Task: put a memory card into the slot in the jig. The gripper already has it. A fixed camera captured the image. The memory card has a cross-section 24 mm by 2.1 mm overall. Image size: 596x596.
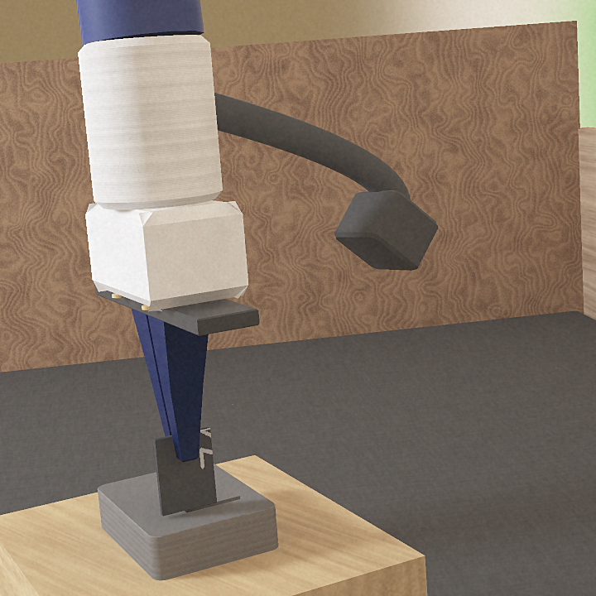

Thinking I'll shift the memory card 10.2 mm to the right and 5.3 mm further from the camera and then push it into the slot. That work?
Yes. It's already straight, so go ahead.
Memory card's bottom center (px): [189, 508]
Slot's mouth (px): [213, 504]
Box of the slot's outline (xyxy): [183, 495, 243, 512]
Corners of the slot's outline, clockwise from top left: [183, 510], [239, 495], [243, 498], [186, 512]
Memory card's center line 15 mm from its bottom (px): [185, 473]
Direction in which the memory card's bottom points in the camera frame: [0.07, 0.98, 0.18]
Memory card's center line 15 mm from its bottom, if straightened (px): [185, 473]
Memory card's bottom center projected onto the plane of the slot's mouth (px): [189, 511]
